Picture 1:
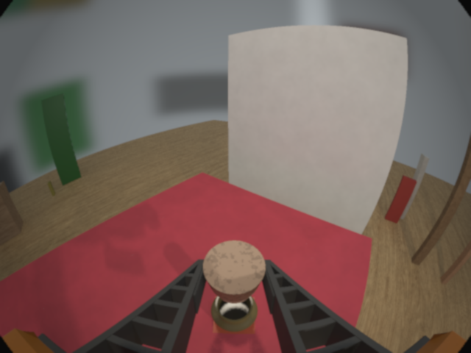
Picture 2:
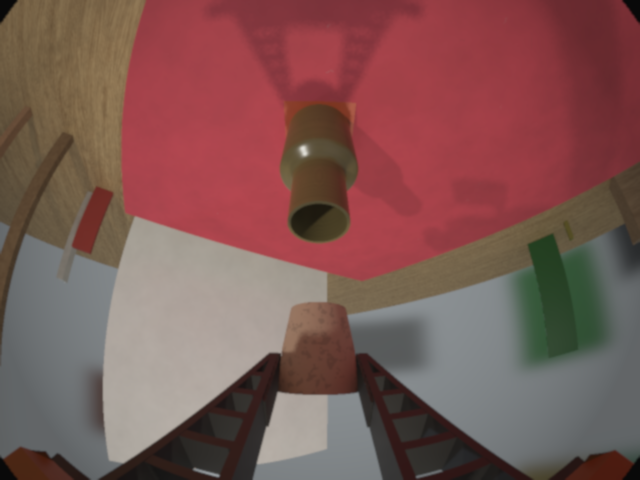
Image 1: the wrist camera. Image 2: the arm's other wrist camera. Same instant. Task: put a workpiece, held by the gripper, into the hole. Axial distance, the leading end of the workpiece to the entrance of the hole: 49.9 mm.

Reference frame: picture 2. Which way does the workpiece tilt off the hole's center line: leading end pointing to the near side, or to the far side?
Near side
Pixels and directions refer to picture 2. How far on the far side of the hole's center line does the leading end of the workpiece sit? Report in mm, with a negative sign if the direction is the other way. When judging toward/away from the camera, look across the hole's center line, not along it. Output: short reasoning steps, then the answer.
Leading end at [318, 310], hole at [318, 224]
Gap along the axis ≈ 49.9 mm
Pushed straight in, it lands at [318, 230]
Its miss has a component of 5.9 px to the far side
Scale that way ≈ 1.12 px/mm
Offset = 5.9 / 1.12 = 5.3 mm
=> 5.3
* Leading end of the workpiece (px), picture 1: [234, 287]
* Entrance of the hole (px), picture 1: [234, 304]
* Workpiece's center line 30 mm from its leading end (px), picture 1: [234, 271]
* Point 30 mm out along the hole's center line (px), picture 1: [233, 298]
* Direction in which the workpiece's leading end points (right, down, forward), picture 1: [-0.01, 0.82, 0.58]
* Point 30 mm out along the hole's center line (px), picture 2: [318, 269]
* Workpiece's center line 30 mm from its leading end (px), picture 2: [318, 373]
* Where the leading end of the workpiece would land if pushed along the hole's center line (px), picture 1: [234, 299]
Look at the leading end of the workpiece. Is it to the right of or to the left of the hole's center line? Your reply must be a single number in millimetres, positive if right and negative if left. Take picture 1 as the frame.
0.2
